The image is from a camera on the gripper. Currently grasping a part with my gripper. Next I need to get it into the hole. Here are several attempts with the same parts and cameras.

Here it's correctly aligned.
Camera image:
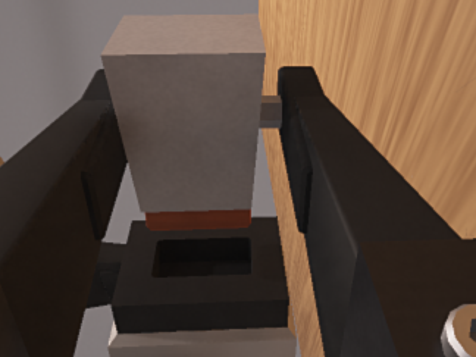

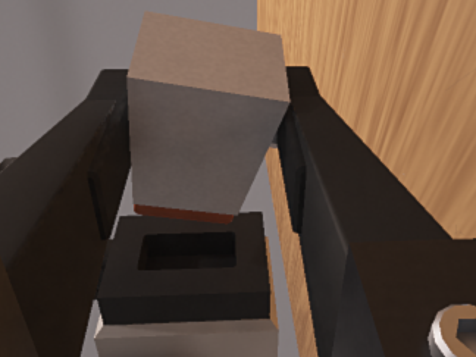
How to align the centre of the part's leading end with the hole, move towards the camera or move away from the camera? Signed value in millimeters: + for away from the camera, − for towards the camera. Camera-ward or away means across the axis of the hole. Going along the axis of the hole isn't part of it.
-1.9
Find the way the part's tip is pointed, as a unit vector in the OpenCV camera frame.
[-0.21, 0.71, 0.67]

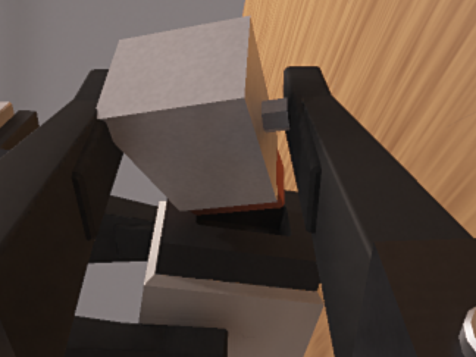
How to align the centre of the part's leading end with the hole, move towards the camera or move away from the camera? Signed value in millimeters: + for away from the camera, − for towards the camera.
0.3
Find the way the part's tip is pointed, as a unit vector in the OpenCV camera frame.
[0.25, 0.61, 0.75]

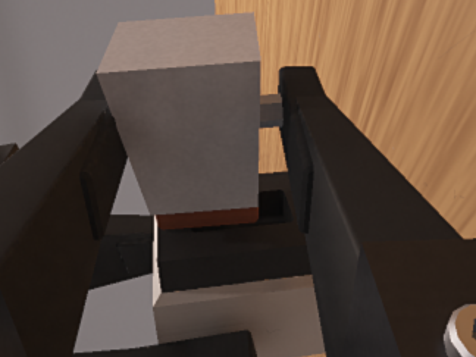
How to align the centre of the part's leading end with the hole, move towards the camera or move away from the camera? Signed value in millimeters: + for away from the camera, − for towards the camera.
1.0
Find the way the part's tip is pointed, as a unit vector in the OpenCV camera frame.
[0.06, 0.80, 0.59]

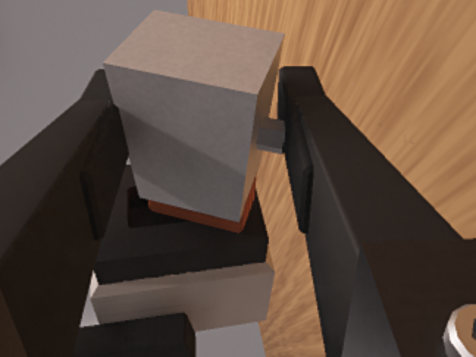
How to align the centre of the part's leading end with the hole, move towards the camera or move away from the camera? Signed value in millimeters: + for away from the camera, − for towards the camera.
1.6
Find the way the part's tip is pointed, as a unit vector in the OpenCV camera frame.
[-0.06, 0.75, 0.66]

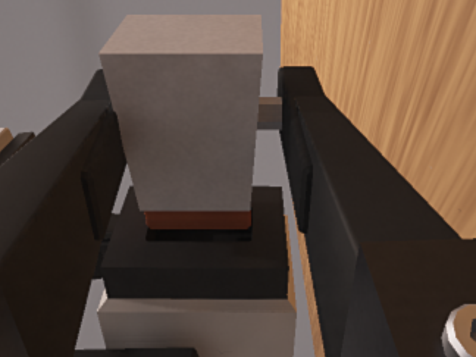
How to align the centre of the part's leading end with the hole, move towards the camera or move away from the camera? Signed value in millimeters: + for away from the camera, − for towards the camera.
-0.1
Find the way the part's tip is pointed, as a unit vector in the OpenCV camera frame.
[0.00, 0.85, 0.52]

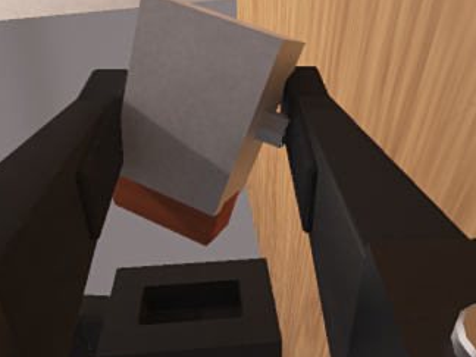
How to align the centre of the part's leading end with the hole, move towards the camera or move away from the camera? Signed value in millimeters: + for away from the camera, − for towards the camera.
0.5
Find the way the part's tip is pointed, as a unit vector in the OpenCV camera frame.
[-0.31, 0.92, 0.25]
